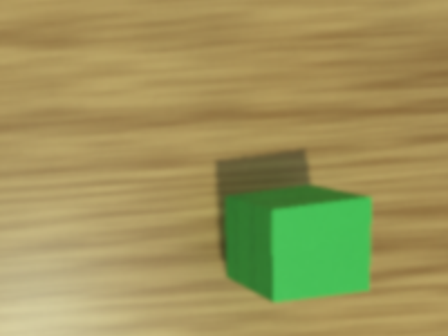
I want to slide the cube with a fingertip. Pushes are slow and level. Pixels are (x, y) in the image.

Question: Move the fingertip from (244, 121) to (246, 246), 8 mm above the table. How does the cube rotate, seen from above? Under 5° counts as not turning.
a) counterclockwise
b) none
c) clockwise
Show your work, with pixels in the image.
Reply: In the image, it goes mostly down.
The center of mass is at (293, 240). Projected to the push's height, it's at (278, 235).
The push's line passes left of the center of mass.
Pushing down, left of the center of mass, turns it counterclockwise.
Answer: a
